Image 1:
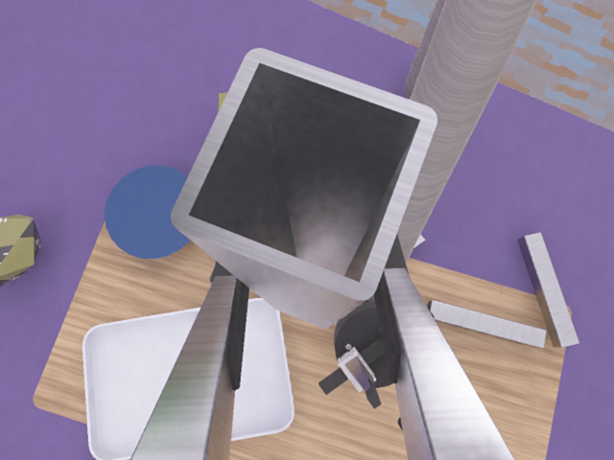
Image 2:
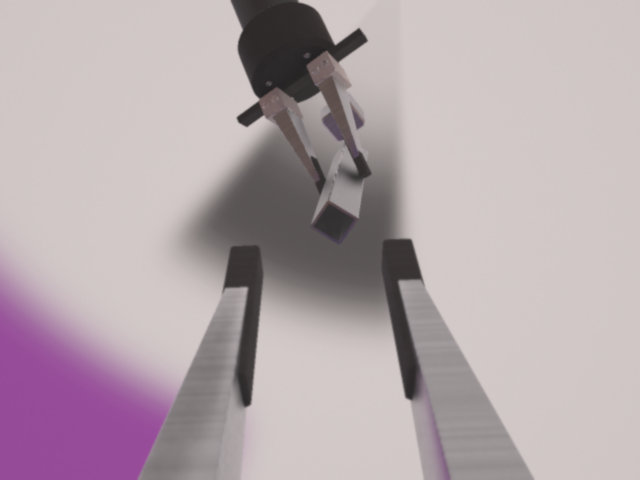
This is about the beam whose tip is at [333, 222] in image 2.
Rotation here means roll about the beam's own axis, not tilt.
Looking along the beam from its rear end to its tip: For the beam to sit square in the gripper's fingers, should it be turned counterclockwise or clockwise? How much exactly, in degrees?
24° counterclockwise
